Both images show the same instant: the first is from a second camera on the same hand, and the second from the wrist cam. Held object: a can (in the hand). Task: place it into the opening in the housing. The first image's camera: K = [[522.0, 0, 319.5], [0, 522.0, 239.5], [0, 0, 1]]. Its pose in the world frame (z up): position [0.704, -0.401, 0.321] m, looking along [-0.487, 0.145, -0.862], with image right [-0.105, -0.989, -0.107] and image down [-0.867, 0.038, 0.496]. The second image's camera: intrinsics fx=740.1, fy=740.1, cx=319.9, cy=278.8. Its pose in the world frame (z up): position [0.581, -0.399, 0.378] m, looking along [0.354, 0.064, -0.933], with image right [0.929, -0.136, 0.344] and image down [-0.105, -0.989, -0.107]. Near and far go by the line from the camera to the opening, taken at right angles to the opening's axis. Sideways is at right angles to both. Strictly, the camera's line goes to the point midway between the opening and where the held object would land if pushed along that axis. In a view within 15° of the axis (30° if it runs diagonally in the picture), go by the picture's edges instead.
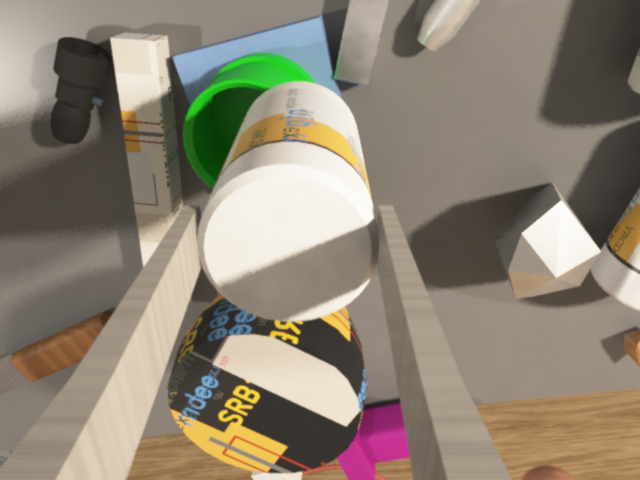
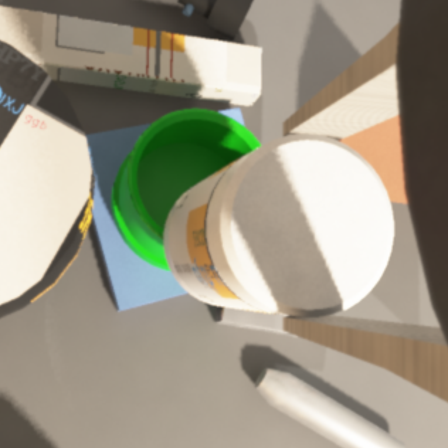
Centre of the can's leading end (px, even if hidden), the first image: (300,138)
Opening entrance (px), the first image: (245,144)
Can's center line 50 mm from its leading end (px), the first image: (294,193)
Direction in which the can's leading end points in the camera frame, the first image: [0.00, -0.49, 0.87]
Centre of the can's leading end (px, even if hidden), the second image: (226,242)
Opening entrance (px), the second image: (203,179)
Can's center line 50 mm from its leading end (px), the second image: (269,233)
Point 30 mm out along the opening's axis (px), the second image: (221,157)
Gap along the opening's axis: 7.8 mm
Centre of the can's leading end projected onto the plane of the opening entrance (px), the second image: (221,245)
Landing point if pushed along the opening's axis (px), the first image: (302,132)
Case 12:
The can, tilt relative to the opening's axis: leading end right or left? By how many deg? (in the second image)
Left, 0.9°
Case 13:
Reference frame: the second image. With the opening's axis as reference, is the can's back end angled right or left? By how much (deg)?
Right, 0.9°
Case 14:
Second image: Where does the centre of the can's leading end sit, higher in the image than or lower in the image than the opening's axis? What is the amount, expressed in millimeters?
Lower, 23.0 mm
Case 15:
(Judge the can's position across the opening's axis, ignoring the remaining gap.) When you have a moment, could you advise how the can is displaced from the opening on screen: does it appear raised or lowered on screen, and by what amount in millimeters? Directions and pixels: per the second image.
Lowered, 23.0 mm
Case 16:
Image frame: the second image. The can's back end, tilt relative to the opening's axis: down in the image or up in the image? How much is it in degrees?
Down, 6.1°
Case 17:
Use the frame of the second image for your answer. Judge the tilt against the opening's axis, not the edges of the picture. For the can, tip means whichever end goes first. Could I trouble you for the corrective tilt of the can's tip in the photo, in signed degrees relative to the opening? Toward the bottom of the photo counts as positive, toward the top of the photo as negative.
+6.1°
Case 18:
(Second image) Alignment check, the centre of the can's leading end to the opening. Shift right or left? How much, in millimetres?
Left, 7.0 mm
